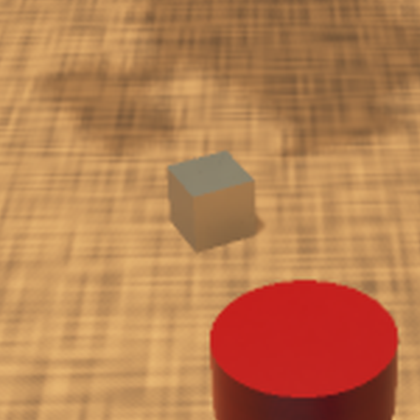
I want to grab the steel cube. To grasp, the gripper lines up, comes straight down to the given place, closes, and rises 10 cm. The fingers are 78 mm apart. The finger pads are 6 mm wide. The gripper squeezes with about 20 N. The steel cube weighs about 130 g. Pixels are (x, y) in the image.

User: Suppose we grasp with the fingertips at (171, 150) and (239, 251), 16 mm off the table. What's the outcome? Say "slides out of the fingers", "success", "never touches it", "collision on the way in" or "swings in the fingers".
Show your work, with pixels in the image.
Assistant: Way in: clear.
The fingers overlap it by 9 mm from their tips.
Width at the pads: 25 mm
Once gripped, the pads press on it about 5° from head-on.
Weight: about 130 g
Center of mass: (211, 201), 4 mm horizontally from the middle of where it's gripped
The pads can hold that.
Answer: success
